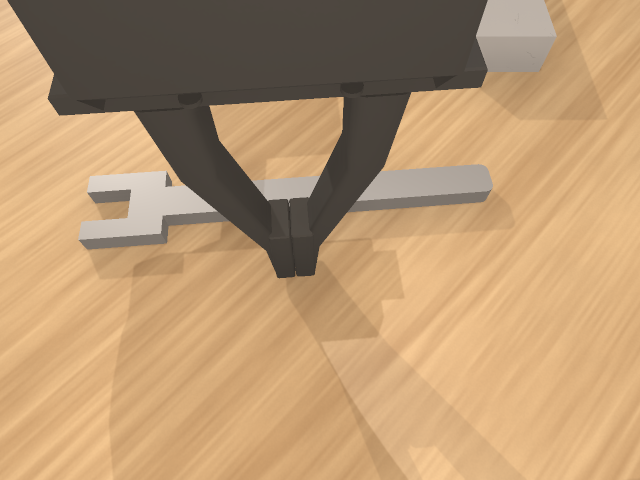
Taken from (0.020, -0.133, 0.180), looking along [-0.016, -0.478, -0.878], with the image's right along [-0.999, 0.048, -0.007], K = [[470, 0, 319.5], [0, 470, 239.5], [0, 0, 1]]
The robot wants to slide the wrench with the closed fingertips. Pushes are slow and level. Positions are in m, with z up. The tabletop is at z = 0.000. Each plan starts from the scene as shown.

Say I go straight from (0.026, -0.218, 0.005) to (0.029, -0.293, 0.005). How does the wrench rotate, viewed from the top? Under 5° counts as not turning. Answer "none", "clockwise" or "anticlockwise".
anticlockwise

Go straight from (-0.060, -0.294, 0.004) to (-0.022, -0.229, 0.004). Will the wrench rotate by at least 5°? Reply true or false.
true

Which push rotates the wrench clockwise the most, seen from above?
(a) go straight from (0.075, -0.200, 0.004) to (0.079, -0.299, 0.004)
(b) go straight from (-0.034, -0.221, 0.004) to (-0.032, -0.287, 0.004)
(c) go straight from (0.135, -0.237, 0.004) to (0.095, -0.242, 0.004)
(a)

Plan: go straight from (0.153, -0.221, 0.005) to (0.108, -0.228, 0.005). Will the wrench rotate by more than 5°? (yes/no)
no

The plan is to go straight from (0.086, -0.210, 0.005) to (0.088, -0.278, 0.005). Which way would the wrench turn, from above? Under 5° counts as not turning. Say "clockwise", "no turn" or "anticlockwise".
clockwise

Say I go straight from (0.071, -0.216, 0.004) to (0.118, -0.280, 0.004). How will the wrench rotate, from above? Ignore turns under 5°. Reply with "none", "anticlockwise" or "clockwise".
clockwise

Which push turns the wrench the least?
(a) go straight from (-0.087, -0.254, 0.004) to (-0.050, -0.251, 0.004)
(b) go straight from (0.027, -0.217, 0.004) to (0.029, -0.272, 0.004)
(a)
